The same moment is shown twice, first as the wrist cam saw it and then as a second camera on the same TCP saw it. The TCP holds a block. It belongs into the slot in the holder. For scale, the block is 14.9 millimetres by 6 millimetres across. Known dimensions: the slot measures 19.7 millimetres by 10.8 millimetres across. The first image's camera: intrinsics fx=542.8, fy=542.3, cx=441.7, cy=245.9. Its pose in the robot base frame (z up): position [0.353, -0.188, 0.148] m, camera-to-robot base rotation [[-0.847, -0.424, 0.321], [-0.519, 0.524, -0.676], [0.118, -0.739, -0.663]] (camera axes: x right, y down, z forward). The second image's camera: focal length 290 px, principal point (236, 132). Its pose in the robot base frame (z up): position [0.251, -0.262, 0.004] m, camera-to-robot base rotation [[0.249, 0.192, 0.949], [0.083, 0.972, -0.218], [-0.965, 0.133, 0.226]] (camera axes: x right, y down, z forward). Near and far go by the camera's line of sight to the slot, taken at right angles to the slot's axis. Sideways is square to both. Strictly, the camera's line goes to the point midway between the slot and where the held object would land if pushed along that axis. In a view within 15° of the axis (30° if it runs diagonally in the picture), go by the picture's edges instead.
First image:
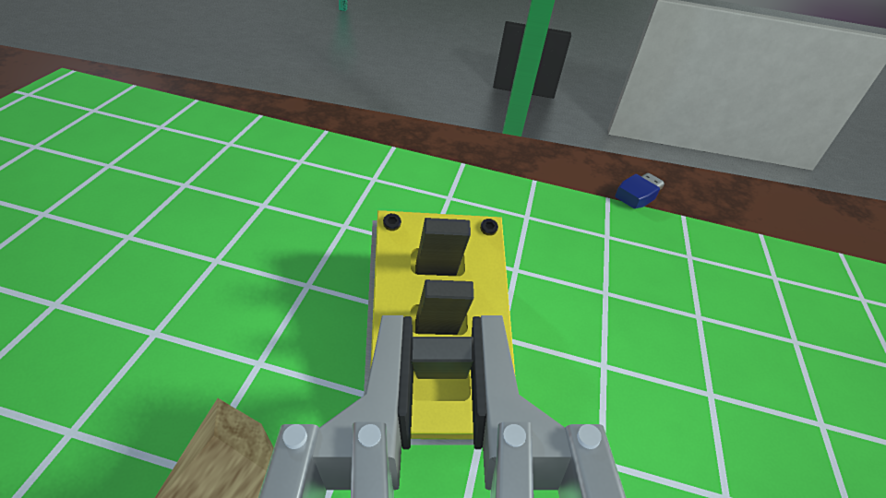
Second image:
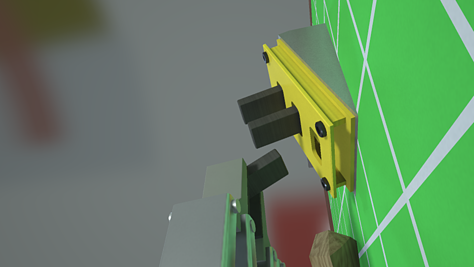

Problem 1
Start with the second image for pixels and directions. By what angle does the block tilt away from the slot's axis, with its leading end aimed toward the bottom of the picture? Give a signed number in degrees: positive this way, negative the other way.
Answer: -11.4
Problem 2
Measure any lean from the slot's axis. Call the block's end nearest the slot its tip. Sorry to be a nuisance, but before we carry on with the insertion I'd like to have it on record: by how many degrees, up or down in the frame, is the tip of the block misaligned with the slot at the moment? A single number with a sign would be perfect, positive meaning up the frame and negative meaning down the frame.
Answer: +11.4°
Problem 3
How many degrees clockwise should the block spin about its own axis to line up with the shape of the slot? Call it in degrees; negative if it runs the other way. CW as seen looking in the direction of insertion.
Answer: -0.6
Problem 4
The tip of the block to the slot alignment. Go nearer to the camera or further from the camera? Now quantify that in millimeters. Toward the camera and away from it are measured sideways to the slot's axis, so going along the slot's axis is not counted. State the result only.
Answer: 1 mm nearer
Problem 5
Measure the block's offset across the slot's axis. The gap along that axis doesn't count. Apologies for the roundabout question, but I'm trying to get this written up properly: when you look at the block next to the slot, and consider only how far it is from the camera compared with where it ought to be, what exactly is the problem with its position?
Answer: It's too far from the camera
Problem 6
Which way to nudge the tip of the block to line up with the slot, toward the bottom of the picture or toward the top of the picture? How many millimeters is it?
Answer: 1 mm up
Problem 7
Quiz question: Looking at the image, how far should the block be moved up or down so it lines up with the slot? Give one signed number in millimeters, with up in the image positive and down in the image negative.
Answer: +1 mm
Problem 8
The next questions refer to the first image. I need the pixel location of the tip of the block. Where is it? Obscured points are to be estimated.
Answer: (442, 368)
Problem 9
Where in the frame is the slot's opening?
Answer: (440, 384)
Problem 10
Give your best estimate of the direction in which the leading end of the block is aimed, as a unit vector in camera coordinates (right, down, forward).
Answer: [0.00, 0.35, 0.94]
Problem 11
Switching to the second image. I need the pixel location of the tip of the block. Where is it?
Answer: (282, 161)
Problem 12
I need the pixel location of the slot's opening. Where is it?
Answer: (315, 146)
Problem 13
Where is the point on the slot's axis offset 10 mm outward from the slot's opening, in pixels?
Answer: (295, 153)
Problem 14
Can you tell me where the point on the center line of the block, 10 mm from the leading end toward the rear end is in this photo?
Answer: (264, 172)
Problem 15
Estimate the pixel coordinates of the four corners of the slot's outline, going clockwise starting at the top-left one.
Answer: (308, 124), (319, 138), (322, 167), (312, 152)
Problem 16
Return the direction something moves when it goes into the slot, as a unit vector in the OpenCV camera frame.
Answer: [0.94, -0.35, 0.02]
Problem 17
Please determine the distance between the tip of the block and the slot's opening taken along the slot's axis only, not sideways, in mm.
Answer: 17
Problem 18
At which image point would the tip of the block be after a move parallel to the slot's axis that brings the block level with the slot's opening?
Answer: (315, 148)
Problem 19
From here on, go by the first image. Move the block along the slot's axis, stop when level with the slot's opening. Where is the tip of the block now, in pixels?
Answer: (435, 383)
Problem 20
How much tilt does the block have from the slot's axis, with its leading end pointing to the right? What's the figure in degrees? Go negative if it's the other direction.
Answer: 3.1
